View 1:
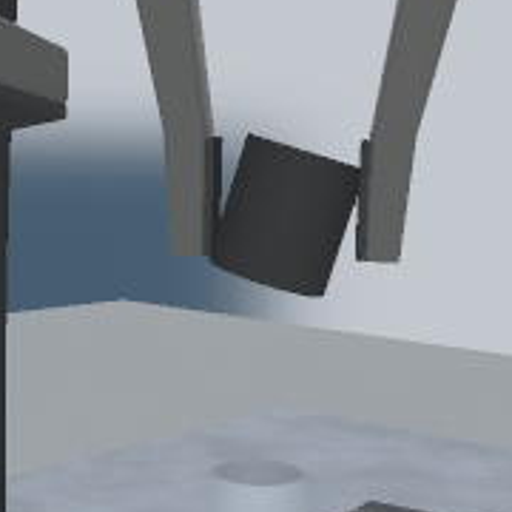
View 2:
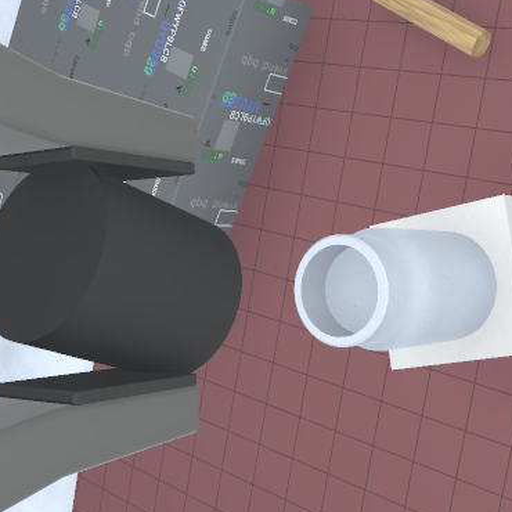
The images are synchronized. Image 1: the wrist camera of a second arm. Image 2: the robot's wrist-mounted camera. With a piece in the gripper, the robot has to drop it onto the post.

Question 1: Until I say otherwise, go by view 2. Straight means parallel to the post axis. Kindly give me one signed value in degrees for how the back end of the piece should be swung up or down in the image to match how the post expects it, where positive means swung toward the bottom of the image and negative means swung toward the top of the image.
+16°
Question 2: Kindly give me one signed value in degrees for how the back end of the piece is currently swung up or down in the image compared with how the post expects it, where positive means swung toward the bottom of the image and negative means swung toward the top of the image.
-16°
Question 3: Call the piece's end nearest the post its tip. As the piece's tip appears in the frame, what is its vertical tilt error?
Tip tilted down
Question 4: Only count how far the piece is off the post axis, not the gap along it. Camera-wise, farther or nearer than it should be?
Farther
